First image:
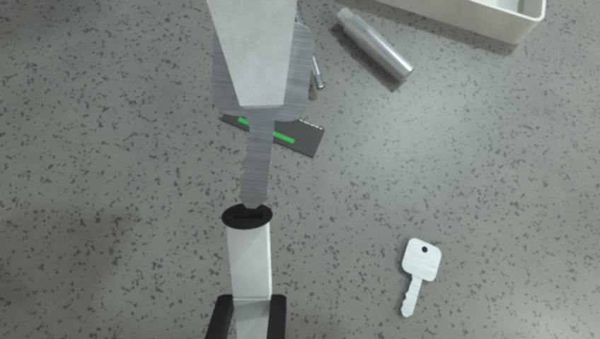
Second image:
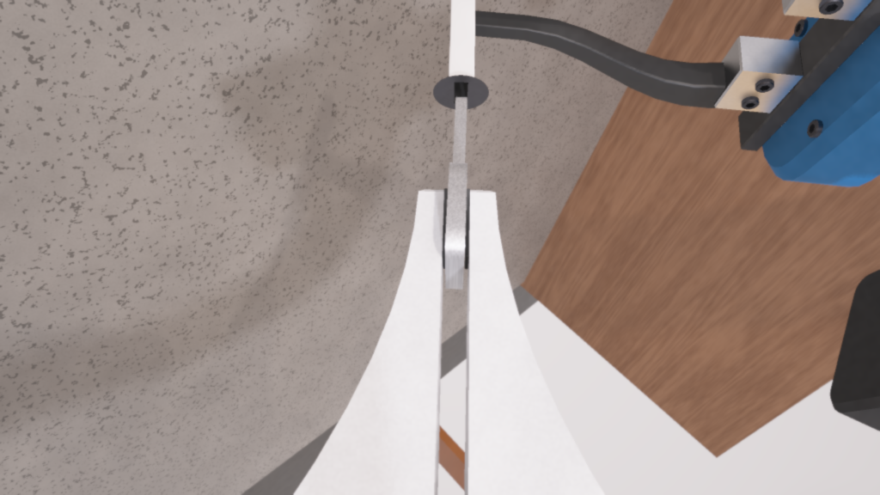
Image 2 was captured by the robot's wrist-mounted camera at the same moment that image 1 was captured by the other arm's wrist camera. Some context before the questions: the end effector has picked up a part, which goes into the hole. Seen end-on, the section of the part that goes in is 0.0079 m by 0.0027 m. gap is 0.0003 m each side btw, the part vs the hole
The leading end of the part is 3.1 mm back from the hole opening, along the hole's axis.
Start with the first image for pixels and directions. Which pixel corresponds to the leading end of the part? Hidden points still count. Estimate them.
[251, 205]
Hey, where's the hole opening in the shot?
[247, 215]
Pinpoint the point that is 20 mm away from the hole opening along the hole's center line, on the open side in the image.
[242, 147]
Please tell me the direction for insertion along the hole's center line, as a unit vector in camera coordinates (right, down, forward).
[0.00, 0.91, 0.42]
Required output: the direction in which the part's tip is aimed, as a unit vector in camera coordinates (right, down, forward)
[-0.12, 0.91, 0.40]
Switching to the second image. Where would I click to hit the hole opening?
[460, 93]
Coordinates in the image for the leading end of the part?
[461, 100]
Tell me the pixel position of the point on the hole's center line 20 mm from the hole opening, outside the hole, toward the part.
[459, 163]
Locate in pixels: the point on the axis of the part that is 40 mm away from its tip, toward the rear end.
[455, 243]
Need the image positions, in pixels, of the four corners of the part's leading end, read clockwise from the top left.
[456, 96], [467, 97], [466, 104], [456, 103]
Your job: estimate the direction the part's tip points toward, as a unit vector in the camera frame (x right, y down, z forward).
[0.05, -0.88, 0.48]
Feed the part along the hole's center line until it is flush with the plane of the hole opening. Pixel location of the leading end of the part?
[461, 89]
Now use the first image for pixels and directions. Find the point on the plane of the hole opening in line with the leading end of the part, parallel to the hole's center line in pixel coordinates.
[251, 215]
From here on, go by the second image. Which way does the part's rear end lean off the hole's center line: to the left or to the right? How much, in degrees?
left, 1 deg
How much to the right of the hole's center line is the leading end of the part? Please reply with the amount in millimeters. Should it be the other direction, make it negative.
0.2
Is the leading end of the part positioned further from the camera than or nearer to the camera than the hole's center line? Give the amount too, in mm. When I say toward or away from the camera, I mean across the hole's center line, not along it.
nearer, 1.3 mm
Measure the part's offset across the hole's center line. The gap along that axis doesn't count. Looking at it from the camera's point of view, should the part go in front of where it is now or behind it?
behind
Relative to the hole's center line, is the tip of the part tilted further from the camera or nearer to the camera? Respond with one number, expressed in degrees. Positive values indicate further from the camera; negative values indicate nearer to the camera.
7
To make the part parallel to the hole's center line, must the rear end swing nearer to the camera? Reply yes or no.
no
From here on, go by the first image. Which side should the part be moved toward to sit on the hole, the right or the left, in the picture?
left
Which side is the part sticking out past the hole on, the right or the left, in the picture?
right
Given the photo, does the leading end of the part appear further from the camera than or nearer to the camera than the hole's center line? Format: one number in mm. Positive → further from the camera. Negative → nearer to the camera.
-0.4
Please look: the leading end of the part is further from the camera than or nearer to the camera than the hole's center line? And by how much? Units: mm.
nearer, 0.4 mm
